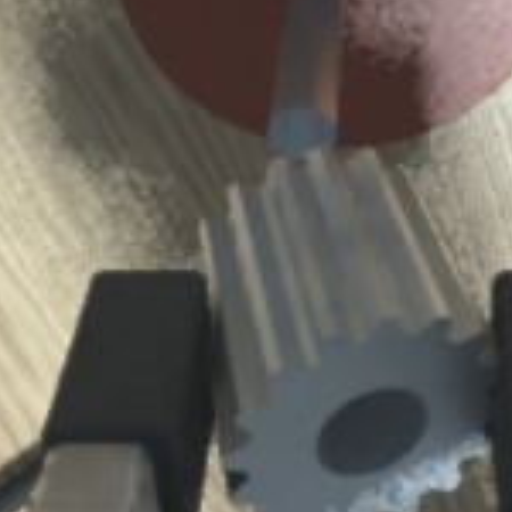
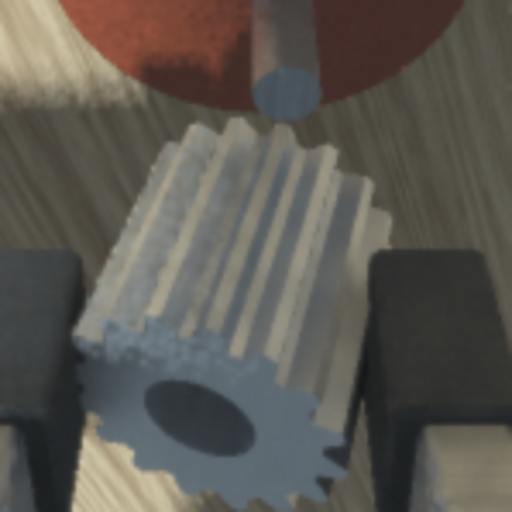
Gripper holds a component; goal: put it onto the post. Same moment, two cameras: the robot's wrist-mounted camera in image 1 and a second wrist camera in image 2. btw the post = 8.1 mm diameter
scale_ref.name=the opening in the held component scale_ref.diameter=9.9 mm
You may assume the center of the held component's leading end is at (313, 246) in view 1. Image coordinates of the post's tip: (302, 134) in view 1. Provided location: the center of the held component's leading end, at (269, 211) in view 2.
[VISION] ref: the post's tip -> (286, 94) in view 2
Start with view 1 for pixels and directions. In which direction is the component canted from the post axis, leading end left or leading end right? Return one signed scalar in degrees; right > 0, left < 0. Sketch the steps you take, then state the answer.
Leading end at (313, 246)
20 mm back along its center line: (368, 417)
If it were straight, that would be at (298, 431)
The difference has a component of 68.0 px right
At about 11.88 px/mm, that's 68.0 / 11.88 = 5.7 mm
Its tail end leans asin(5.7 / 20) = 17° that way, so its leading end points left
Answer: -17
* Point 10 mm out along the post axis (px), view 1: (295, 194)
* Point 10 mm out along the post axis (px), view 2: (290, 160)
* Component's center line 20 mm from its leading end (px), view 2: (204, 402)
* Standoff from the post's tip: 17.1 mm
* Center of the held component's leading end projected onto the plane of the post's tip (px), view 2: (267, 92)
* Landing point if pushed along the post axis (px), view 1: (321, 136)
